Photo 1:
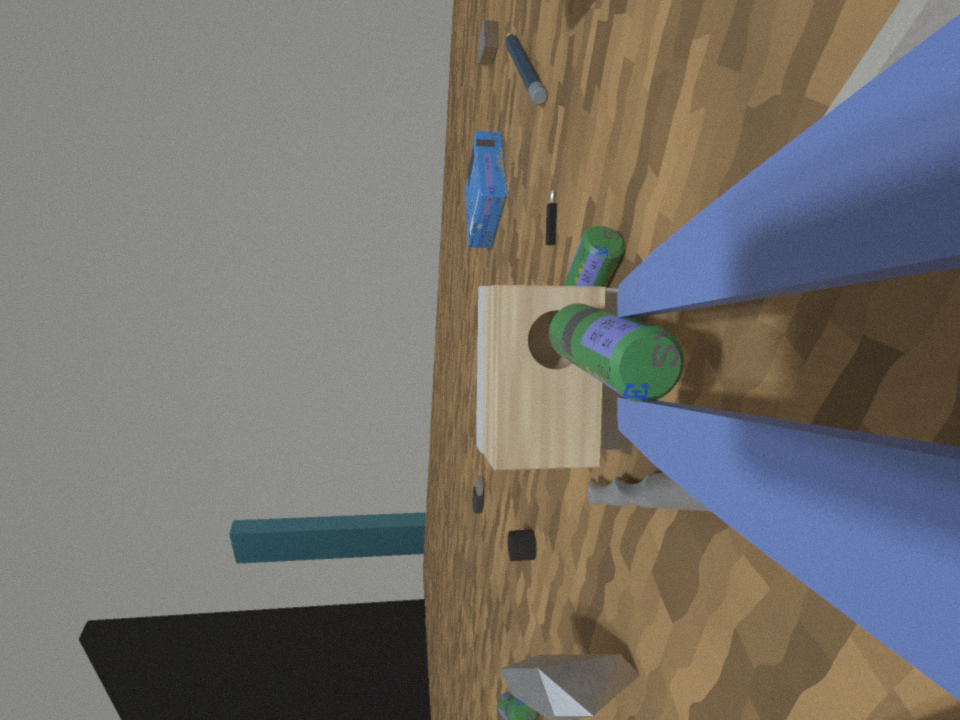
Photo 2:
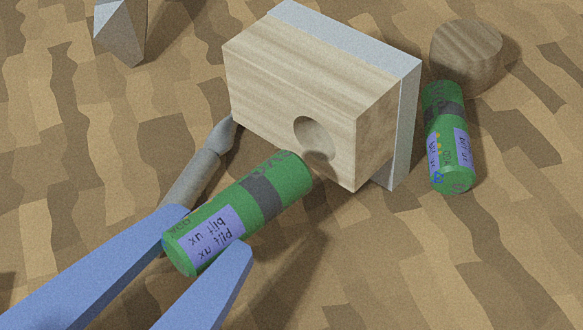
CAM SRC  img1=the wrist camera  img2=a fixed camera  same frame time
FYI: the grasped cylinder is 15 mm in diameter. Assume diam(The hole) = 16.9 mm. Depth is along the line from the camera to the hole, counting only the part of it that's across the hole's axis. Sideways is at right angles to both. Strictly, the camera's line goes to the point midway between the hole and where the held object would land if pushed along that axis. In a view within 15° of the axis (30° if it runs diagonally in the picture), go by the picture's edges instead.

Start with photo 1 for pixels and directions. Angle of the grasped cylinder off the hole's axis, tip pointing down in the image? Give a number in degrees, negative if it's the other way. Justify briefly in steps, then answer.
Tip at (575, 331)
30 mm back along its center line: (619, 351)
If it were straight, that would be at (620, 337)
The difference has a component of 14.5 px down in the image
At about 4.69 px/mm, that's 14.5 / 4.69 = 3.1 mm
Its rear end leans asin(3.1 / 30) = 6° that way, so its tip points up in the image
Answer: -6
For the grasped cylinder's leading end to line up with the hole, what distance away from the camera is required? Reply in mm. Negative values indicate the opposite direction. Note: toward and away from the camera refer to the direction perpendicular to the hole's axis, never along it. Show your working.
Photo 1: tip at (575, 331), hole at (556, 339)
Photo 2: tip at (298, 168), hole at (314, 139)
Let g be the gap along the axis, d the offset away from photo 1's camera, and s the offset downward in photo 1
s ≈ -3.2 mm
In photo 1 it looks 4.3 mm out along the axis: 0.29 g + 0.96 d + 0.03 s = 4.3
In photo 2 it looks 9.2 mm out along the axis: 0.85 g + 0.48 d + 0.21 s = 9.2
Solving: g = 10.9 mm, d = 1.3 mm
Answer: -1.3
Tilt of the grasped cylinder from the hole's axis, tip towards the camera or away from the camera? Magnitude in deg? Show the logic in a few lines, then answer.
Tip at (575, 331)
30 mm back along its center line: (619, 351)
If it were straight, that would be at (620, 337)
The difference has a component of 2.4 px away from the camera
At about 4.43 px/mm, that's 2.4 / 4.43 = 0.5 mm
Its rear end leans asin(0.5 / 30) = 1° that way, so its tip points towards the camera
Answer: towards, 1°
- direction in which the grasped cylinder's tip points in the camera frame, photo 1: [-0.15, -0.19, 0.97]
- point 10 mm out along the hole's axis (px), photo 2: (292, 158)
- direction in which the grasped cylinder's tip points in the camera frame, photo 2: [0.73, -0.53, 0.43]
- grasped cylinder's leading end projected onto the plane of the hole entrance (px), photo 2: (321, 147)
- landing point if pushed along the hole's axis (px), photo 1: (562, 329)
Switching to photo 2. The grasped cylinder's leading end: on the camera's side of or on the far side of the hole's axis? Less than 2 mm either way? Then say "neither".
neither
